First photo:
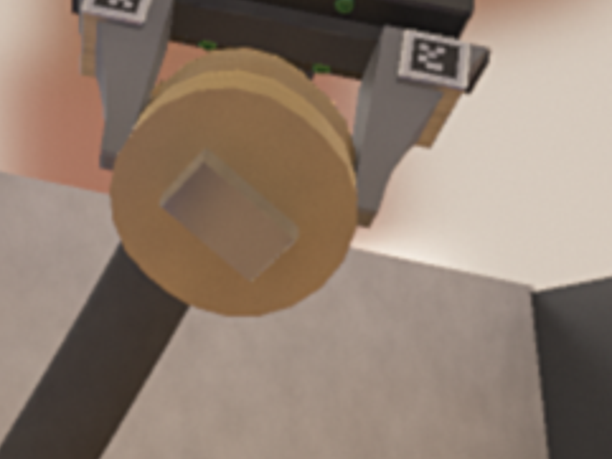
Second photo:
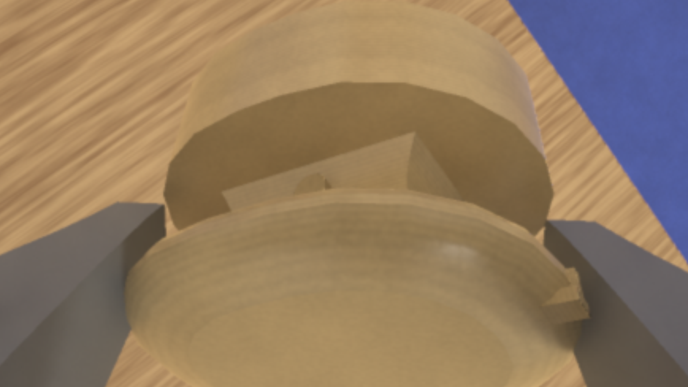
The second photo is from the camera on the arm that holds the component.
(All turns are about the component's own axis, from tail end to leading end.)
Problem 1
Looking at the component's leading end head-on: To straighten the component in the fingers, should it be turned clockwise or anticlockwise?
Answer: Anticlockwise
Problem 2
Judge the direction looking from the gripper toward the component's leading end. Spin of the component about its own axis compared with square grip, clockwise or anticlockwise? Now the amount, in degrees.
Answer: Anticlockwise, 29°
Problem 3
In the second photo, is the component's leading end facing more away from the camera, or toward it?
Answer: Away
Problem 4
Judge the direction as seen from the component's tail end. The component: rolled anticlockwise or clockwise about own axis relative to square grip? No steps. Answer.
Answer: Anticlockwise
